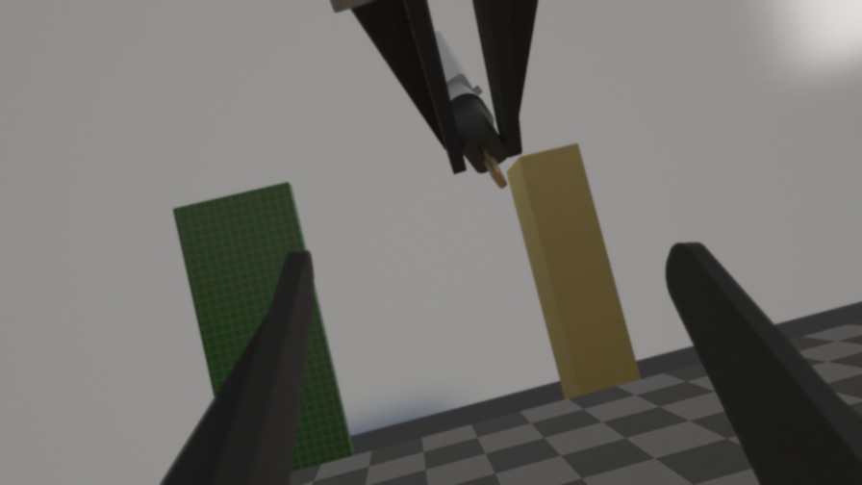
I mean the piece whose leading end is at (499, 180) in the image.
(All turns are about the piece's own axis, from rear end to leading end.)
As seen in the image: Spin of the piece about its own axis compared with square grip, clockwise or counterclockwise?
counterclockwise

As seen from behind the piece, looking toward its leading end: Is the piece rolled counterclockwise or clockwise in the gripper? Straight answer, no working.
clockwise
